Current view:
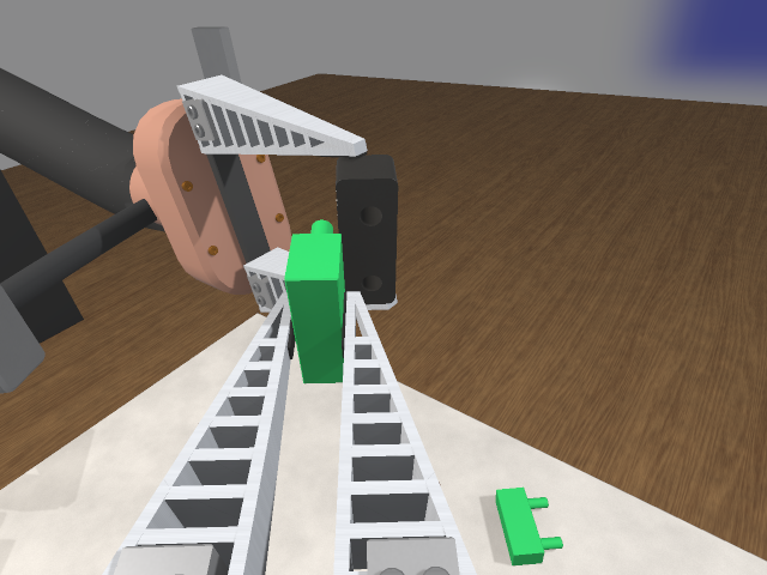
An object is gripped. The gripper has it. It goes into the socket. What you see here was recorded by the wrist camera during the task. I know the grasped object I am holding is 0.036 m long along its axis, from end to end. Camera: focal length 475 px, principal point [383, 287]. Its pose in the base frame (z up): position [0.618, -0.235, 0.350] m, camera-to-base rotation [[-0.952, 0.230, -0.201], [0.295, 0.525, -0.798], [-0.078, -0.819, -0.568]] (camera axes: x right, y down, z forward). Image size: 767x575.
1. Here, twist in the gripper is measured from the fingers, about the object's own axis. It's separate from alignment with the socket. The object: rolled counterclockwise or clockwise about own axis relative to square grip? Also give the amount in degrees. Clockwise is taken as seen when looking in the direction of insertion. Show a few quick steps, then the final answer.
Across its leading end, its midline runs from [316, 261] to [335, 261]
Square in the fingers, that would run from [316, 261] to [335, 261]
So it's rolled about 0°
Answer: 0°

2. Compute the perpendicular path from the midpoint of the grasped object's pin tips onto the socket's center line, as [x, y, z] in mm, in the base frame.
[-16.2, 4.2, 0.8]

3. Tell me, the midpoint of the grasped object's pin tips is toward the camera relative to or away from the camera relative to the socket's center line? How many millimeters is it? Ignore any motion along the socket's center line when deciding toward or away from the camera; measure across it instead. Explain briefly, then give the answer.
Leading end at [325, 261], socket at [371, 251]
Gap along the axis ≈ 2.1 mm
Pushed straight in, it lands at [326, 257]
Its miss has a component of 6.1 px away from the camera
Scale that way ≈ 2.23 px/mm
Offset = 6.1 / 2.23 = 2.7 mm
Answer: away, 2.7 mm

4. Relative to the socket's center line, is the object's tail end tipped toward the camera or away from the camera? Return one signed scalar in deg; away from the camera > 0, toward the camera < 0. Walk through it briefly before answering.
If it were straight, the object would be seen about 36° from end-on
It's seen about 40° from end-on
Its tail end leans 40 - 36 = 4° away from the camera, so its leading end points toward the camera
Answer: 4

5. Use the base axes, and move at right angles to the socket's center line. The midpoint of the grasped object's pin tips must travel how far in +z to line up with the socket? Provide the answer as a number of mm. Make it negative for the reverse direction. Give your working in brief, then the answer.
Move right ≈ 16.5 mm, along [-0.97, 0.23, -0.11]
Move away from the camera ≈ -2.7 mm, along [0.09, -0.11, -0.99]
z: 16.5 × -0.11 + -2.7 × -0.99 = 0.9 mm
Answer: 0.9

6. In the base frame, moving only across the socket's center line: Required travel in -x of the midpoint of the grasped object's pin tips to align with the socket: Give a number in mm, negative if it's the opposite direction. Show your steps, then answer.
Move right ≈ 16.5 mm, along [-0.97, 0.23, -0.11]
Move away from the camera ≈ -2.7 mm, along [0.09, -0.11, -0.99]
x: 16.5 × -0.97 + -2.7 × 0.09 = -16.2 mm
Answer: 16.2

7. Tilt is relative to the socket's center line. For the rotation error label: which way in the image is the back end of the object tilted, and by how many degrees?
Left, 2°

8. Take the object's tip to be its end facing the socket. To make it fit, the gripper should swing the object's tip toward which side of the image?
Left

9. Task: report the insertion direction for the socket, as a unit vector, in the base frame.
[-0.24, -0.97, 0.09]

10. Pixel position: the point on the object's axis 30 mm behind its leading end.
[320, 322]

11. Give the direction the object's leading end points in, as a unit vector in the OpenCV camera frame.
[-0.03, -0.68, 0.73]

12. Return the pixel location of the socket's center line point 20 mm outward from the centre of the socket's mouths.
[373, 286]

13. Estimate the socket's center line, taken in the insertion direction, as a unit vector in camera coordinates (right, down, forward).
[-0.06, -0.64, 0.77]
